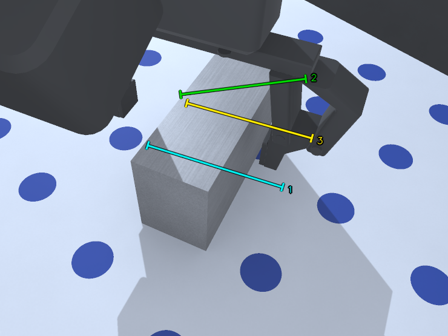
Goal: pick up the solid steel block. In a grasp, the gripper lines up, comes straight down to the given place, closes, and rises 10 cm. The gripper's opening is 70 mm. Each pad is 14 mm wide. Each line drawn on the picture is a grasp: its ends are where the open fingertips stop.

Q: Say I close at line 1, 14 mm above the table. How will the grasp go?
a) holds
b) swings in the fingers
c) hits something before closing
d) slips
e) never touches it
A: a
